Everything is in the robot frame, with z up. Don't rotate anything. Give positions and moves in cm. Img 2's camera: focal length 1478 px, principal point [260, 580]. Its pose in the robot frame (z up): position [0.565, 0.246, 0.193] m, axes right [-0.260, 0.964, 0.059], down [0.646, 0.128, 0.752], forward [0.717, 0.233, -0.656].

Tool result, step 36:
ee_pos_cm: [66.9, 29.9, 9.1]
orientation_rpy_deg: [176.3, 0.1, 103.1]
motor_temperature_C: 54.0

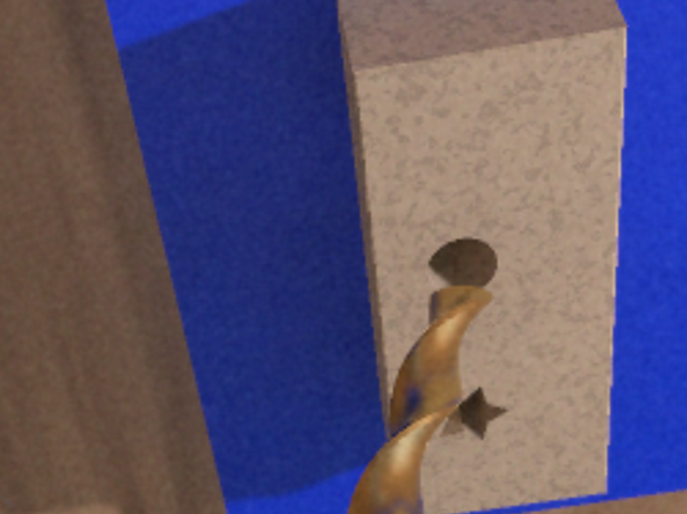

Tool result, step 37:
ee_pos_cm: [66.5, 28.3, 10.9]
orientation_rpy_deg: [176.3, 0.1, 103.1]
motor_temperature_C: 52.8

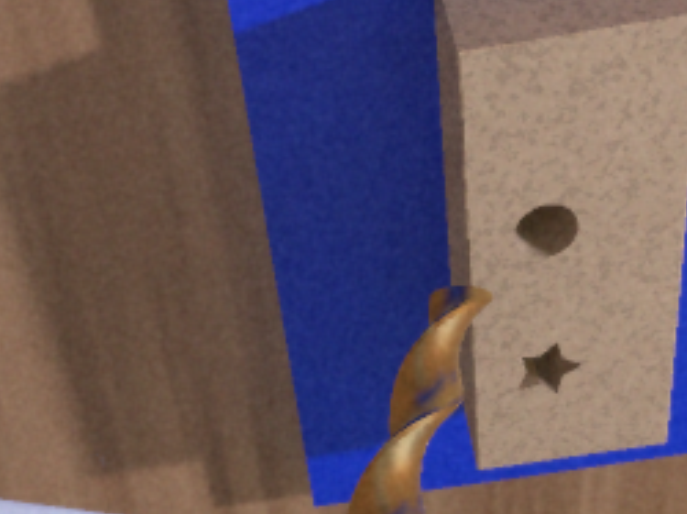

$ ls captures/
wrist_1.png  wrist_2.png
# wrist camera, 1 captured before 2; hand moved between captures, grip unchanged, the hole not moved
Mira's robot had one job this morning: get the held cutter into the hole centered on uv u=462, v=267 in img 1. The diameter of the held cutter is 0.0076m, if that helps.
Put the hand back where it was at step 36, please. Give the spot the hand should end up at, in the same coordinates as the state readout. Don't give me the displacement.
[66.9, 29.9, 9.1]

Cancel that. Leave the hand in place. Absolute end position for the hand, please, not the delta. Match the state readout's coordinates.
[66.5, 28.3, 10.9]

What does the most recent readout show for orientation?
[176.3, 0.1, 103.1]
